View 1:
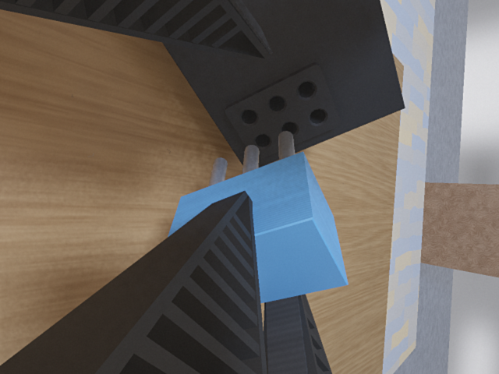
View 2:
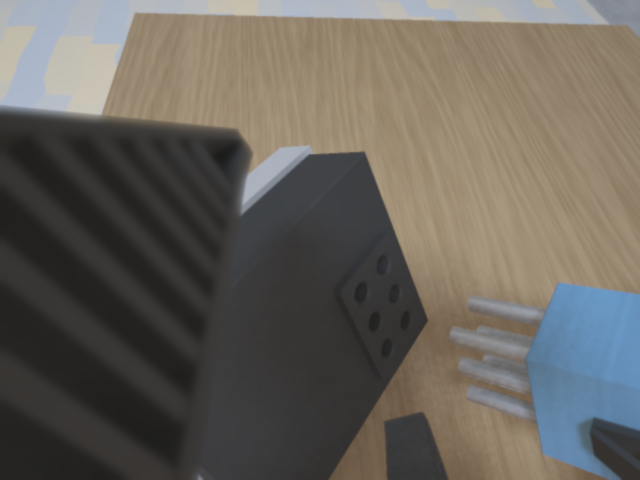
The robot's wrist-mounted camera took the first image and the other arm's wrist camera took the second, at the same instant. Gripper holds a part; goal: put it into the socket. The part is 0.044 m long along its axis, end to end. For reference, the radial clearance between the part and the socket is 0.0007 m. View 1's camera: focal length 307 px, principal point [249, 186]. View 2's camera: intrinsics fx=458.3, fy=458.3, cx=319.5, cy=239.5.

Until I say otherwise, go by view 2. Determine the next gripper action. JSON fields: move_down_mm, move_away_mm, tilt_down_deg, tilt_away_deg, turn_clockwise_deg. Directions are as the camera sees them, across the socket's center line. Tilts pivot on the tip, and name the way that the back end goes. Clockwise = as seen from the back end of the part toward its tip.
{"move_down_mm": -5.5, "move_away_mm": -8.8, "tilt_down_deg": 0, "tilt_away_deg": -2, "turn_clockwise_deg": -1}
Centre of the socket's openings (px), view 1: [283, 117]
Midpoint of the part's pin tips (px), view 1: [259, 164]
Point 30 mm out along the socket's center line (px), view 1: [287, 160]
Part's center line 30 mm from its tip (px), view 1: [256, 230]
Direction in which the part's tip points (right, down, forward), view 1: [0.05, -0.65, 0.76]
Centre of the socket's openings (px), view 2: [386, 308]
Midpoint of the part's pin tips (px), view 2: [470, 348]
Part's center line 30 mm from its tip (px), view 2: [592, 381]
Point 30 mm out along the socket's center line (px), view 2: [481, 330]
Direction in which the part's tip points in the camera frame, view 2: [-0.75, -0.10, 0.66]
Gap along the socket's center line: 24.3 mm
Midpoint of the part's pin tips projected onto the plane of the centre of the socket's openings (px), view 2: [397, 329]
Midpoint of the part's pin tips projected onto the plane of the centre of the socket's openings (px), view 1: [260, 129]
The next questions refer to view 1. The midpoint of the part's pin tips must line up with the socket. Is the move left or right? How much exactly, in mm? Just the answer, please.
Right, 9.2 mm
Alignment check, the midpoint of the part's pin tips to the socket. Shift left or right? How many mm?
Right, 9.2 mm
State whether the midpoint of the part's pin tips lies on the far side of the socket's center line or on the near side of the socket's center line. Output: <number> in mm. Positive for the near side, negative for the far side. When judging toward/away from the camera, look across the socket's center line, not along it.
-4.8
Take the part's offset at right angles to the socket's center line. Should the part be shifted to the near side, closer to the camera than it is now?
Yes
